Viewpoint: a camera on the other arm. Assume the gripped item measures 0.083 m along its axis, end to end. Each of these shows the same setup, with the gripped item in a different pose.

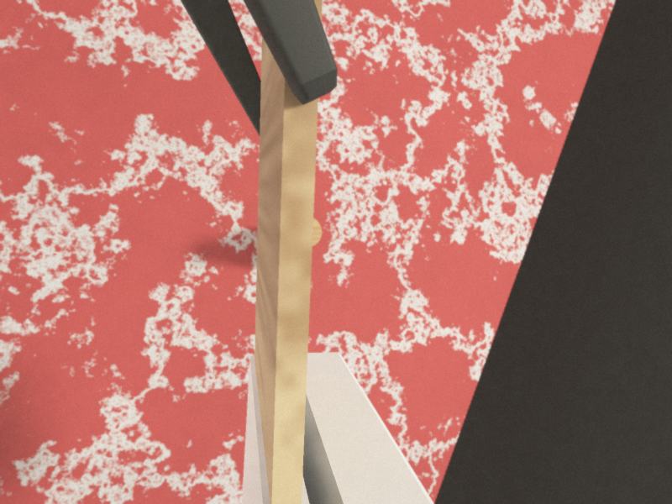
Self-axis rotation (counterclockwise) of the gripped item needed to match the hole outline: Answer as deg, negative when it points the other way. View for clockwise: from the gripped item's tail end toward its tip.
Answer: 0.0
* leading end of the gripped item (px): (270, 414)
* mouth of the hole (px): (301, 414)
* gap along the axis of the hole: 2.2 mm

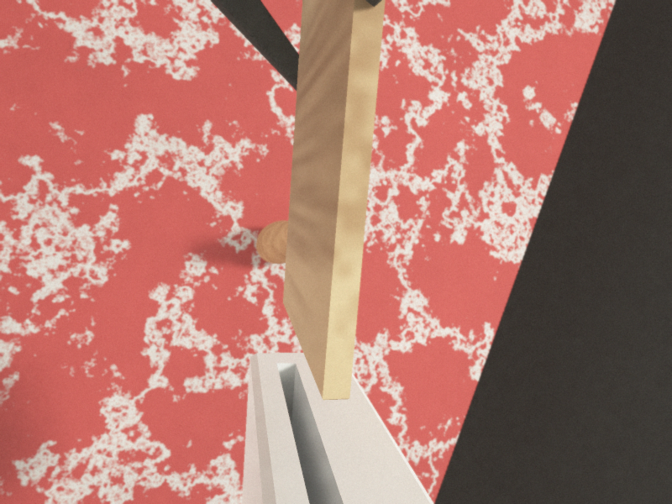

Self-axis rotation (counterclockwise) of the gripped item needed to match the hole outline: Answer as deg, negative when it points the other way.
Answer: 0.0
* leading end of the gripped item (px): (306, 337)
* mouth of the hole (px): (301, 414)
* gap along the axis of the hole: 14.5 mm

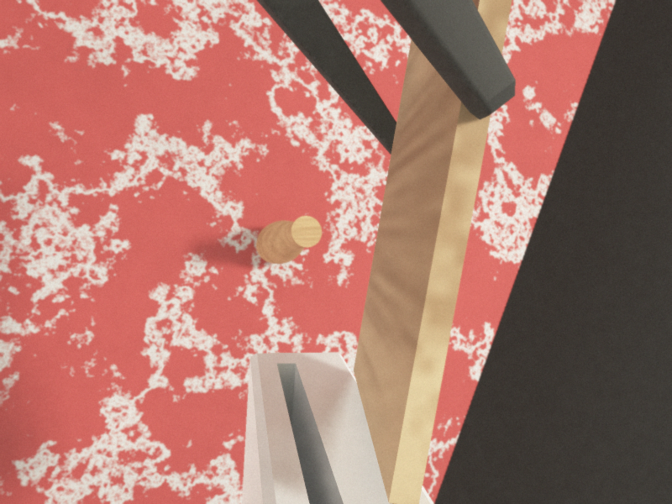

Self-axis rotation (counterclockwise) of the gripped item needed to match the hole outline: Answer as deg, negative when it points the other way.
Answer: 10.8
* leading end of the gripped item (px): (375, 418)
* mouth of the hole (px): (301, 414)
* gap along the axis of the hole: 3.3 mm

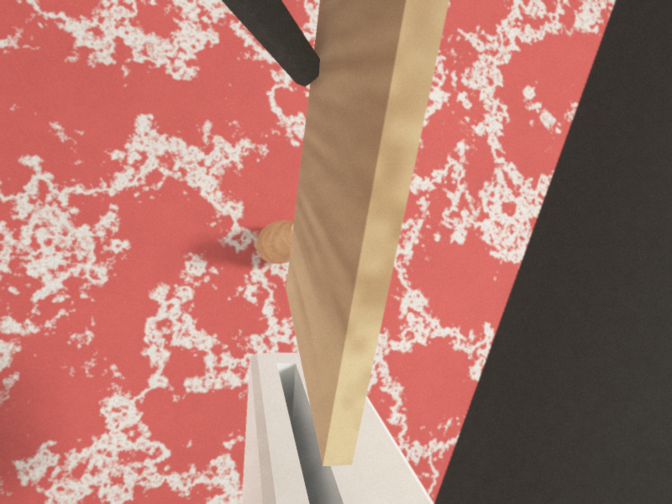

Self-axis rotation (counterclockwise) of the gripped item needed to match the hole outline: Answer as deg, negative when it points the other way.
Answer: 0.0
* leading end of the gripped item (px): (309, 352)
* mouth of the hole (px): (301, 414)
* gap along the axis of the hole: 13.8 mm

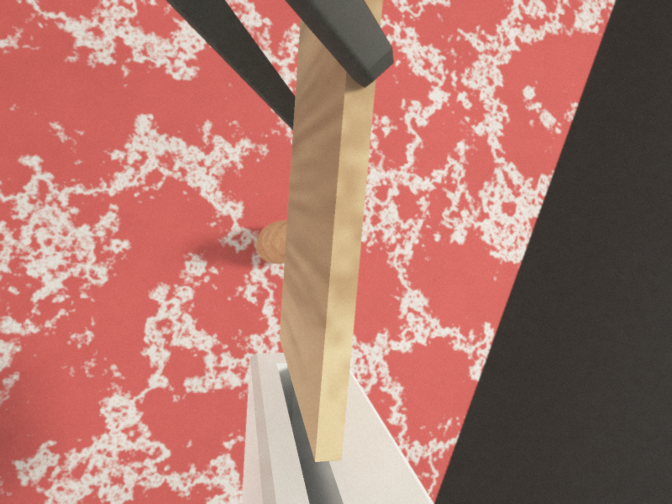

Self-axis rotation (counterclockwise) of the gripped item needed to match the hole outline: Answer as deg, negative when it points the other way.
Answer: 0.0
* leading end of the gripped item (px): (301, 382)
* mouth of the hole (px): (301, 414)
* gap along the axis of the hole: 6.0 mm
